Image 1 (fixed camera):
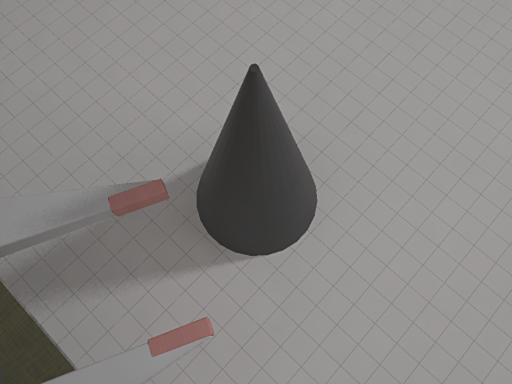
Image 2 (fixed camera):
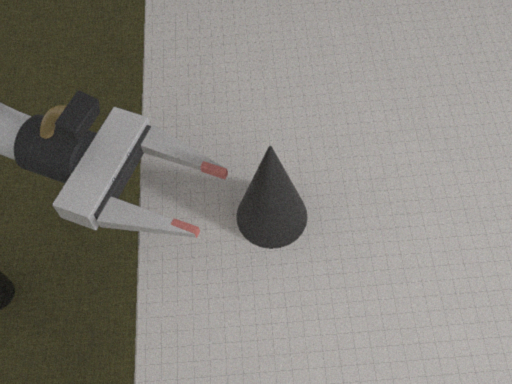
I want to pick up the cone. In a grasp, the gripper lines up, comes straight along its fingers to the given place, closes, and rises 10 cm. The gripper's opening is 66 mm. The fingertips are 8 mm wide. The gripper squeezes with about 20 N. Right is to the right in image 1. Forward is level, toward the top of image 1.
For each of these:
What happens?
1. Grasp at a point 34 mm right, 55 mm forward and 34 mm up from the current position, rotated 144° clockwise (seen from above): It's held firmly, and lifts cleanly.
